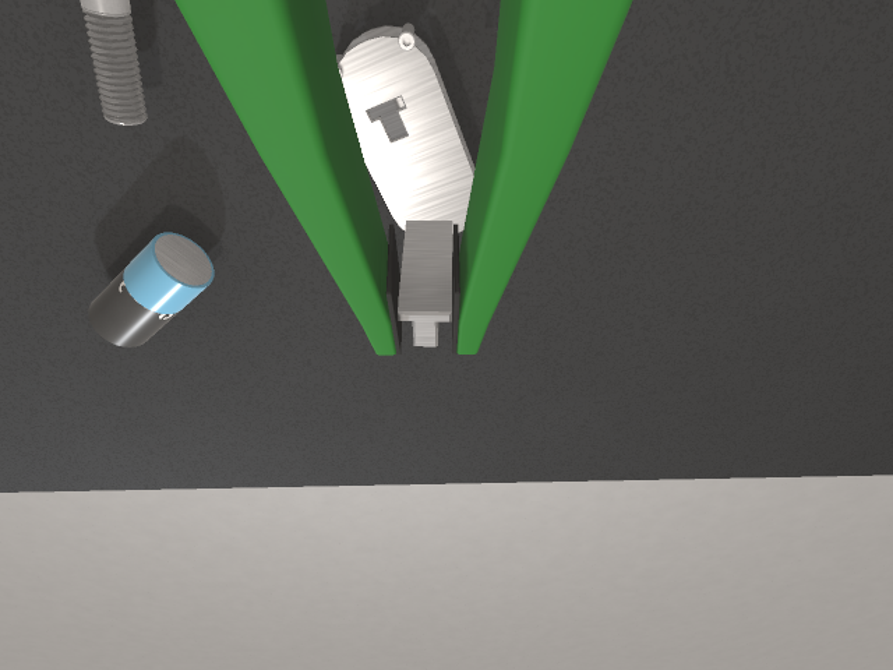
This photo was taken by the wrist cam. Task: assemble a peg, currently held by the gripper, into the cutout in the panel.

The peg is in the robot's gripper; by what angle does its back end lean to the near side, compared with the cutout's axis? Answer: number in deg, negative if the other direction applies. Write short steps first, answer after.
If it were straight, the peg would be seen about 31° from end-on
It's seen about 39° from end-on
Its back end leans 39 - 31 = 8° to the far side, so its tip points to the near side
So: -8

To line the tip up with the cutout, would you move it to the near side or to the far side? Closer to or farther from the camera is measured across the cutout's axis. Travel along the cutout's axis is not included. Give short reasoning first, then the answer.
Tip at (429, 237), cutout at (391, 121)
Gap along the axis ≈ 75.3 mm
Pushed straight in, it lands at (431, 145)
Its miss has a component of 18.5 px to the far side
Scale that way ≈ 2.35 px/mm
Offset = 18.5 / 2.35 = 7.9 mm
So: near side

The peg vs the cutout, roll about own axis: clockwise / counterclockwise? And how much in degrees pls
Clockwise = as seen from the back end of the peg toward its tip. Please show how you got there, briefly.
Across its tip, its midline runs from (409, 237) to (450, 237)
Matched to the cutout, that would run from (411, 243) to (448, 231)
So it's rolled about 21° clockwise
So: 21 degrees clockwise

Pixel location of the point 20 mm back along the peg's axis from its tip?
(427, 280)

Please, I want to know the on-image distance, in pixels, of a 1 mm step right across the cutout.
2.4

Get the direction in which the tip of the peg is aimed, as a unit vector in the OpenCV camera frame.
[0.01, -0.76, 0.65]

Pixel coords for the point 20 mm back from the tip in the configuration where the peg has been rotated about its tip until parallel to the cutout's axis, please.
(429, 272)
